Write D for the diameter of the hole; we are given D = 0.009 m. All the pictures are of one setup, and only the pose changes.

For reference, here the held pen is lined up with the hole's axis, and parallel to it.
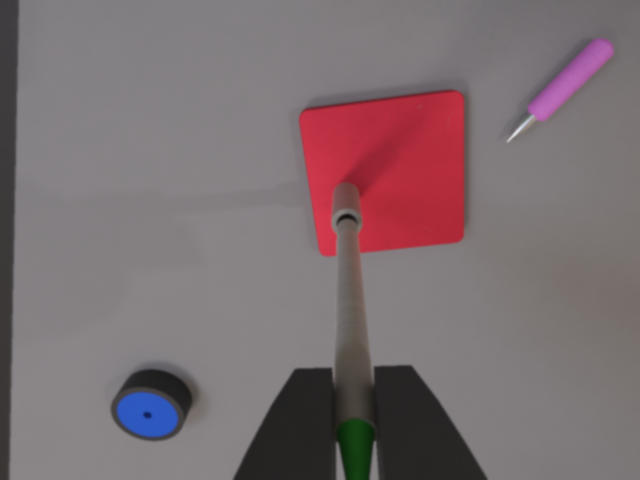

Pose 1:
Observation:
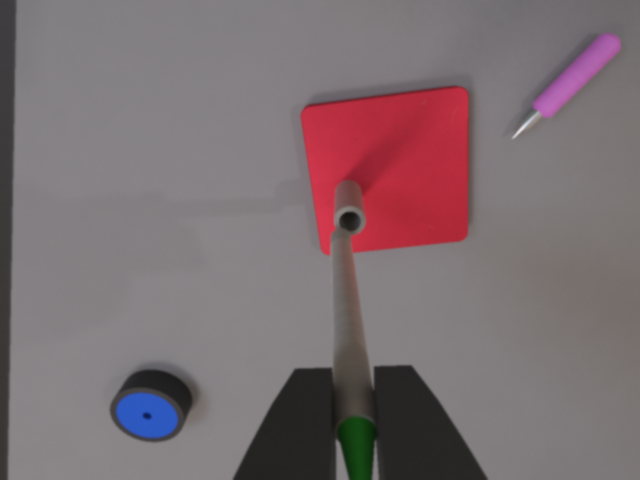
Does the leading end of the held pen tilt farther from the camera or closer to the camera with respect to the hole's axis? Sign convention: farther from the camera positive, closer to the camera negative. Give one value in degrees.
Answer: 2.6
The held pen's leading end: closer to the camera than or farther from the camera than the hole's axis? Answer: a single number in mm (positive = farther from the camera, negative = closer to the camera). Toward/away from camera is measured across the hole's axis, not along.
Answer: 5.8
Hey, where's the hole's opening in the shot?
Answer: (349, 221)
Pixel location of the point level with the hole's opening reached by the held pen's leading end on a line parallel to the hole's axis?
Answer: (340, 234)
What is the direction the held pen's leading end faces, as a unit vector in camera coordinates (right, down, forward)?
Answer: [-0.02, -0.36, 0.93]

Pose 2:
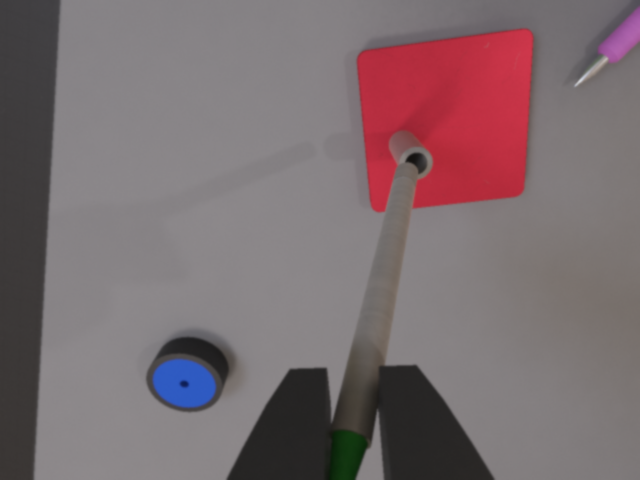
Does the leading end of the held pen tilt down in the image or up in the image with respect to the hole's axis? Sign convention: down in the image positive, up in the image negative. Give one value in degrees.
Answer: -16.5
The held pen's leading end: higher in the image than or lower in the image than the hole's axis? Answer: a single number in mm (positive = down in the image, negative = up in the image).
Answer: 0.1
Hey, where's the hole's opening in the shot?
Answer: (416, 163)
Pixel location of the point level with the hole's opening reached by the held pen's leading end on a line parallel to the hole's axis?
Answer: (402, 164)
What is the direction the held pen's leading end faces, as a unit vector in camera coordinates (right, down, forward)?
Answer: [0.24, -0.63, 0.74]

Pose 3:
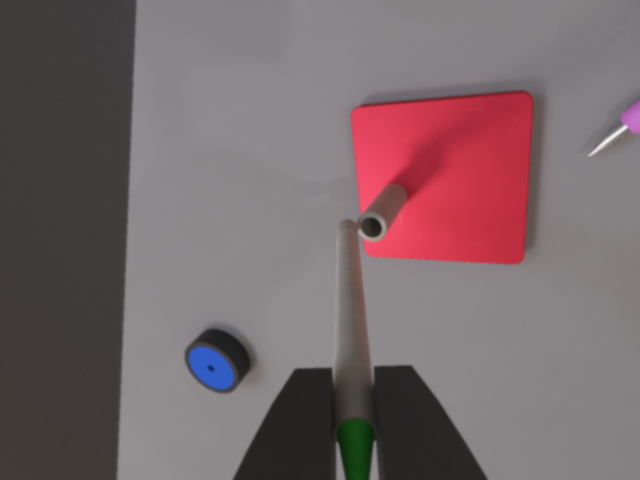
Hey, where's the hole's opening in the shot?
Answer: (371, 227)
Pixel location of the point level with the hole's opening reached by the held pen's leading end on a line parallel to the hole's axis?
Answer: (349, 225)
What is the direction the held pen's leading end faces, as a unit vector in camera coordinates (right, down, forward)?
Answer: [0.01, -0.40, 0.92]

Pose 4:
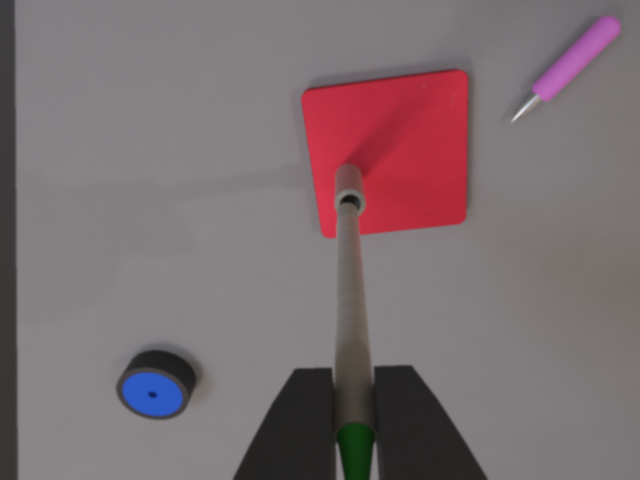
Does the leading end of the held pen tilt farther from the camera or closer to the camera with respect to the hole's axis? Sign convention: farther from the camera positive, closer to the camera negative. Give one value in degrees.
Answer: -2.5
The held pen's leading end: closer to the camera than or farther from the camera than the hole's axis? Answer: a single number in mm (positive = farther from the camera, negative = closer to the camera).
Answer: -0.3
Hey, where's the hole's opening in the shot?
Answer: (350, 204)
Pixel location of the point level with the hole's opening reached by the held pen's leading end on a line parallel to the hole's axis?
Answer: (347, 204)
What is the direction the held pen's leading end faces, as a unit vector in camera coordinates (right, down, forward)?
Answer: [0.01, -0.47, 0.88]

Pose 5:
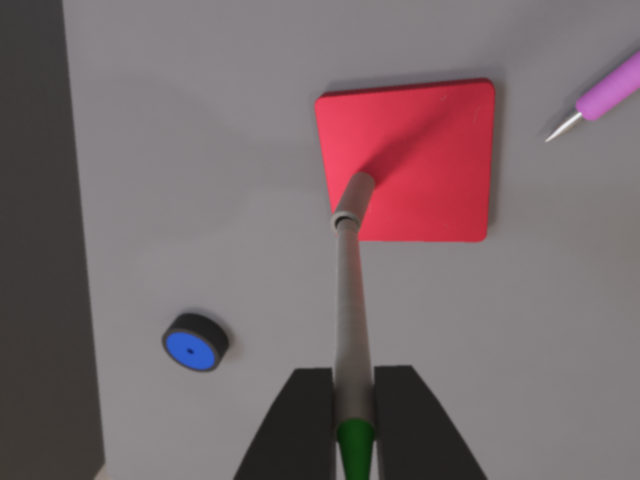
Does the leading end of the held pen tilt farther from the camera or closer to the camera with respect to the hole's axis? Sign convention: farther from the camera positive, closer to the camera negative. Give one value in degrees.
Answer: 13.6
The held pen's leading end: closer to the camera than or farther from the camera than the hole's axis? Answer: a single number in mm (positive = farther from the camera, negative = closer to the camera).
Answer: -0.9
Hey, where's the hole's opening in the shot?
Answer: (344, 225)
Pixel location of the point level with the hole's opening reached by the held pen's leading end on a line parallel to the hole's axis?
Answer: (348, 224)
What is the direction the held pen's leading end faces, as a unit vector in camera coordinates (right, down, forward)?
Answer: [0.01, -0.40, 0.92]
